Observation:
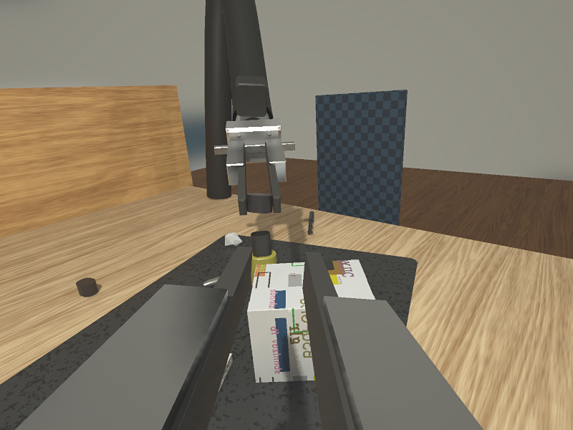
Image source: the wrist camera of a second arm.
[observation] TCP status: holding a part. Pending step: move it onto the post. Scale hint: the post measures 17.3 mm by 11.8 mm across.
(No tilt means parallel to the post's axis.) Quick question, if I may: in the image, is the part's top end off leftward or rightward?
It is off 7° rightward.
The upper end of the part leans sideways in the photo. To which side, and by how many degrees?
Right, 7°
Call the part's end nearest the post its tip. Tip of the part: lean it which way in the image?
Right
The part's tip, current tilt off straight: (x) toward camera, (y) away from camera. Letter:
x
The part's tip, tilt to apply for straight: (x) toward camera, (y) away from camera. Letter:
y
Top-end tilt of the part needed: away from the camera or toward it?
The top end needs tilting 9° toward the camera.
